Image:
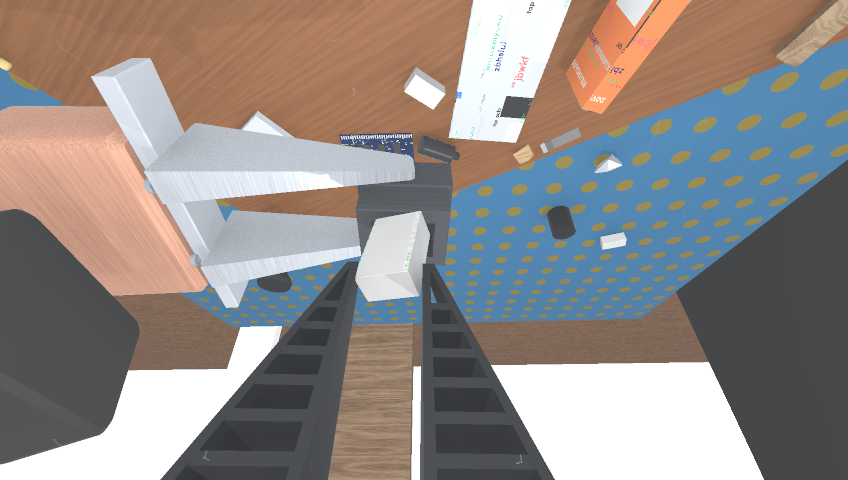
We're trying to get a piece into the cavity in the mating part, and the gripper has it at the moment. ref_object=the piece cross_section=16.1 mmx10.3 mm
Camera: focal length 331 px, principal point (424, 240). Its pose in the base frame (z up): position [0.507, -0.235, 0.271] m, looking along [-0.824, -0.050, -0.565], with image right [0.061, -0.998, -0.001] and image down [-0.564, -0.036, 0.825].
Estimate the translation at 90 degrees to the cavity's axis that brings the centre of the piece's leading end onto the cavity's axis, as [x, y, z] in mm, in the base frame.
[-7.0, -0.2, 1.7]

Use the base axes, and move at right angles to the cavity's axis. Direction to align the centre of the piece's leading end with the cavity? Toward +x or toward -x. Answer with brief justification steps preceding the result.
Move to the right ≈ 0.4 mm, along [-0.03, -1.00, 0.02]
Move away from the viewer ≈ 7.2 mm, along [-0.97, 0.04, 0.24]
x: 0.4 × -0.03 + 7.2 × -0.97 = -7.0 mm
Final answer: -x

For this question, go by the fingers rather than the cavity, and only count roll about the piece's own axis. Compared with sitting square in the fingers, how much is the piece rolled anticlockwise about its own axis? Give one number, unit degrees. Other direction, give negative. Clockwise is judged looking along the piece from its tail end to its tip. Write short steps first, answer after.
Across its tip, its midline runs from (381, 230) to (425, 222)
Square in the fingers, that would run from (379, 224) to (426, 229)
So it's rolled about 20° anticlockwise
Final answer: 20

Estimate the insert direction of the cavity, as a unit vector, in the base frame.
[-0.24, -0.01, -0.97]

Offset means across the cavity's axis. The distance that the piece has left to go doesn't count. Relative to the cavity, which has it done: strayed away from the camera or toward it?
toward

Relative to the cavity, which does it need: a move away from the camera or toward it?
away

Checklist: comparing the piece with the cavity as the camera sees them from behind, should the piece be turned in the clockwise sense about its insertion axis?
Yes

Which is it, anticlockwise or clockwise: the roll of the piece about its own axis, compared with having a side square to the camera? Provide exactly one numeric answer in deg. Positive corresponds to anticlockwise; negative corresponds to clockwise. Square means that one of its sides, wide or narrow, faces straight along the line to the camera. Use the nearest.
32
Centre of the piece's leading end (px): (403, 226)
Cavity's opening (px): (403, 240)
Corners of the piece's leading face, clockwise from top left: (375, 218), (421, 210), (430, 234), (387, 241)
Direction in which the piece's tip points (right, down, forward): [0.12, -0.65, 0.75]
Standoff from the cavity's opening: 1.3 mm
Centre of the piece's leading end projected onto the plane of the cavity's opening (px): (403, 224)
